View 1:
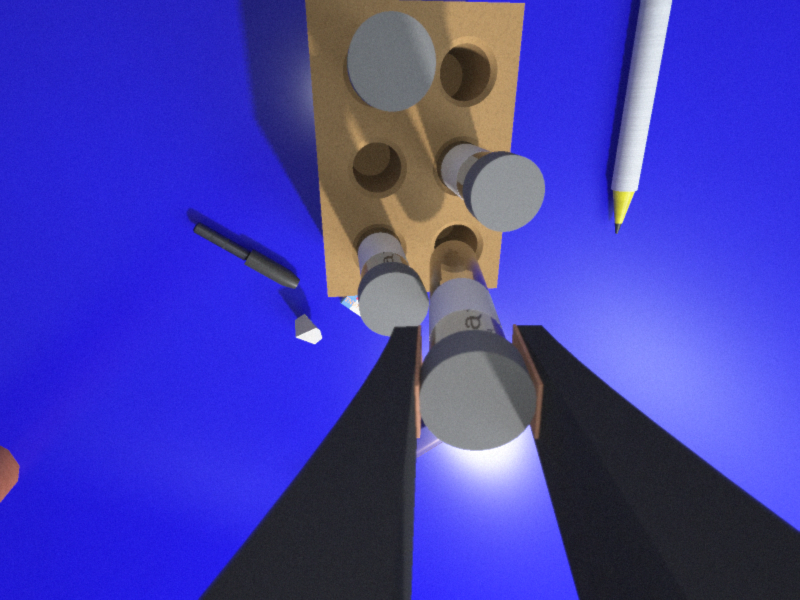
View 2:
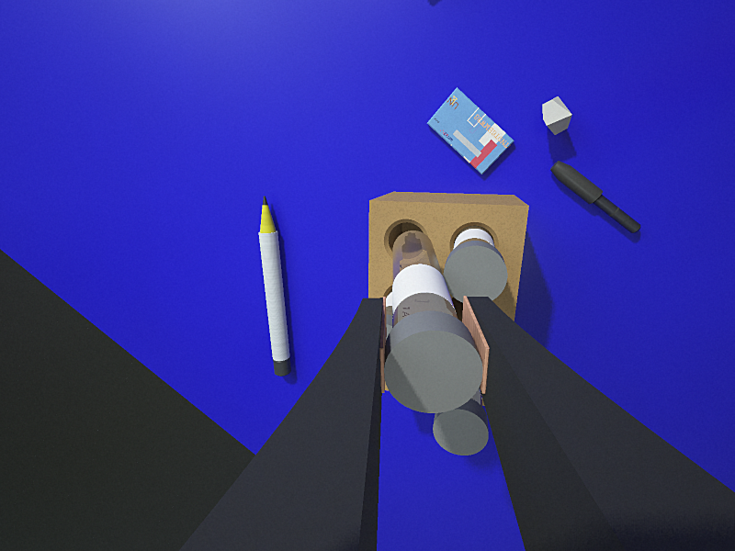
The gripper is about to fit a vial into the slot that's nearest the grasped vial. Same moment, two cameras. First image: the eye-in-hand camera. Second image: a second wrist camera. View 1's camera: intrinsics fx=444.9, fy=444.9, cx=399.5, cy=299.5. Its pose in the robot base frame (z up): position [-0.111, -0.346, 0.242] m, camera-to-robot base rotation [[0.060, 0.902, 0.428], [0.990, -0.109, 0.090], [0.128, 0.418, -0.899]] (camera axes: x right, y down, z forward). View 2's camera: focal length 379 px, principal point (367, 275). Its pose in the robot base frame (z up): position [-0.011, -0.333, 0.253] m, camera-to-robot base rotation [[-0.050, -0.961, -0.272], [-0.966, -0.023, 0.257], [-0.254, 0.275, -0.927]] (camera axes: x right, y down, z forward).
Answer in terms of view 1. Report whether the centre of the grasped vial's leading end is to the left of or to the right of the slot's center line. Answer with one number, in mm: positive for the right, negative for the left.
-5.9
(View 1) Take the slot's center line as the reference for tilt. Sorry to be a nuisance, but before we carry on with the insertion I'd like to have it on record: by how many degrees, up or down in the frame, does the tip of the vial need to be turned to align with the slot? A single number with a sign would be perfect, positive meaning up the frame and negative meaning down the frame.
+4°
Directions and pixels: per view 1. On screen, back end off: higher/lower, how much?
Higher, 4°
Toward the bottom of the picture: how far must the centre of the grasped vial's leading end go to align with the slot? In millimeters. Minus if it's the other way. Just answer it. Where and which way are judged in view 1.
-0.3
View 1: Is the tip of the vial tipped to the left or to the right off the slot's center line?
right
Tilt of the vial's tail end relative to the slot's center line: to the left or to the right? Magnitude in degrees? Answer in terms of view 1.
11° left
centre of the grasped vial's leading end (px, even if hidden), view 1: (453, 262)
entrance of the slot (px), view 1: (457, 247)
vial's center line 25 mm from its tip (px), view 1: (456, 283)
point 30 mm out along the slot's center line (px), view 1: (476, 273)
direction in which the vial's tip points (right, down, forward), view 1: [0.06, -0.35, 0.93]
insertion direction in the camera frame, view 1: [-0.13, -0.42, 0.90]
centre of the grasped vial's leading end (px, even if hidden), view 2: (412, 249)
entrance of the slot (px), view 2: (406, 241)
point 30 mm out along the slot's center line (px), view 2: (394, 255)
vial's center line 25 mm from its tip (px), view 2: (415, 267)
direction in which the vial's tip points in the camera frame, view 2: [0.06, -0.35, 0.93]
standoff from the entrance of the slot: 17.7 mm
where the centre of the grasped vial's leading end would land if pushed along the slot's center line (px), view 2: (417, 241)
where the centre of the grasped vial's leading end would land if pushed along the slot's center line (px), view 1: (443, 248)
